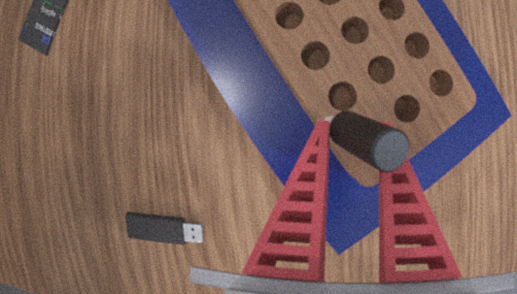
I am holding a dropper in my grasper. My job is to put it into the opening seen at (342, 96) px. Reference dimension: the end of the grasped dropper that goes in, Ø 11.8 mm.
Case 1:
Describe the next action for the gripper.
Tilt the dropper's tail end 16° to the left and 10° toward the top of the picture, pivoting on its leading end. Shift the dropper 8.1 mm to the right and 11.1 mm toward the top of the picture. Then push it straight in.
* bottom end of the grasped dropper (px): x=326, y=119
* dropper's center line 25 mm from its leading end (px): x=350, y=130
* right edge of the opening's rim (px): x=357, y=96
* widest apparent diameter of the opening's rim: 30 px
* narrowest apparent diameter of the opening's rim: 29 px
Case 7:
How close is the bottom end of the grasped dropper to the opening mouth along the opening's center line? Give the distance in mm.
Hard to tell when looking along the axis: probably 0 to 11 mm. A side view would help.
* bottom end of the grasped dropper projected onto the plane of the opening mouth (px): x=326, y=119
